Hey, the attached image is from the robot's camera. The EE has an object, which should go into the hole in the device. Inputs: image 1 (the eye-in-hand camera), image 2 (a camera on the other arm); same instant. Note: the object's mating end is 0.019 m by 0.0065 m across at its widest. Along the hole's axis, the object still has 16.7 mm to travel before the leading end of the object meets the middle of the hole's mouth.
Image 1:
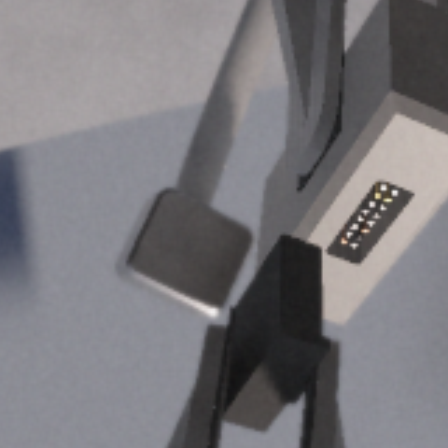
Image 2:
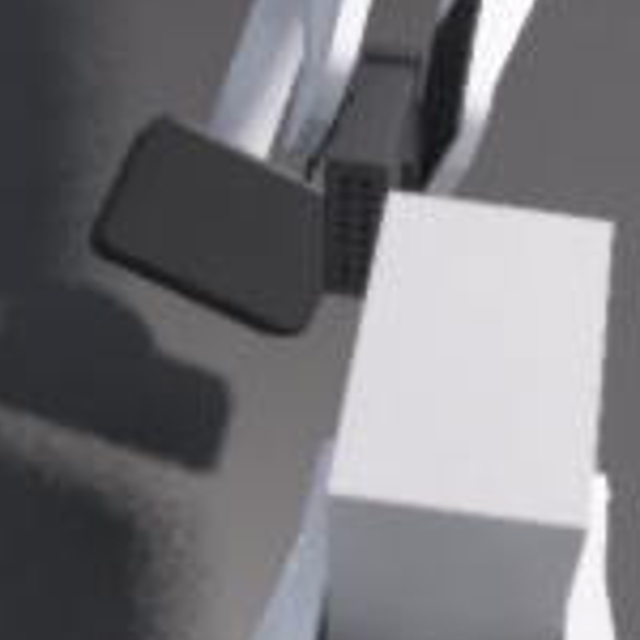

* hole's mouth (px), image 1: (368, 224)
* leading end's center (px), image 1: (274, 280)
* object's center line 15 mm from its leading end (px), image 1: (273, 358)
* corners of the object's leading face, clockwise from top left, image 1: (282, 231), (323, 245), (267, 325), (229, 313)
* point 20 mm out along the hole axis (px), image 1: (367, 319)
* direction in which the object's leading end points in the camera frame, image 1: [-0.03, -0.78, 0.62]
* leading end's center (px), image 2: (354, 234)
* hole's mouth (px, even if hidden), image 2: (474, 391)
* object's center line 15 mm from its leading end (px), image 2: (380, 145)
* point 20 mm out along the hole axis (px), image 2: (494, 243)
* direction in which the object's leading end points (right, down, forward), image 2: [-0.11, 0.78, -0.62]
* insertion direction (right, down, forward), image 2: [-0.09, 0.82, -0.56]
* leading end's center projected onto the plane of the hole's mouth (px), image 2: (327, 357)
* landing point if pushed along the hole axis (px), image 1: (281, 202)

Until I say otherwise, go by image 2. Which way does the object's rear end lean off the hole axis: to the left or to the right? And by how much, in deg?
right, 1.7°

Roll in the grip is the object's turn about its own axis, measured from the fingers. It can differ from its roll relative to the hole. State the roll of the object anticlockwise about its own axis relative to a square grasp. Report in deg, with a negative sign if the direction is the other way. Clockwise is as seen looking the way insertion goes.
-19.9

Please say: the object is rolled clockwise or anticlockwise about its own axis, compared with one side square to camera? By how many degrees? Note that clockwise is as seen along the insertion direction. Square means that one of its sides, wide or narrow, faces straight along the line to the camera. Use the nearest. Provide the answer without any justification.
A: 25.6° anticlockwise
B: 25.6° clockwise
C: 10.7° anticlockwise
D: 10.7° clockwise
D

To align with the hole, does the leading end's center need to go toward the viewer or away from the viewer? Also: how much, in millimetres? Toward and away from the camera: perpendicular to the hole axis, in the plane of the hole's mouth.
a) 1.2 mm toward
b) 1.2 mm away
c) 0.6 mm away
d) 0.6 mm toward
b

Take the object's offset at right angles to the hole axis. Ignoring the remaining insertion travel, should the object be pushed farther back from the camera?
Yes.

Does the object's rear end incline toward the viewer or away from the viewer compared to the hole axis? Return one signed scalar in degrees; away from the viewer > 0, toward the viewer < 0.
4.0

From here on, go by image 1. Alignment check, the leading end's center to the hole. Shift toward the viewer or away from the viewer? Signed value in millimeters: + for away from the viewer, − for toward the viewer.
3.9

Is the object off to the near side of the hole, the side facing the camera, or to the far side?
near
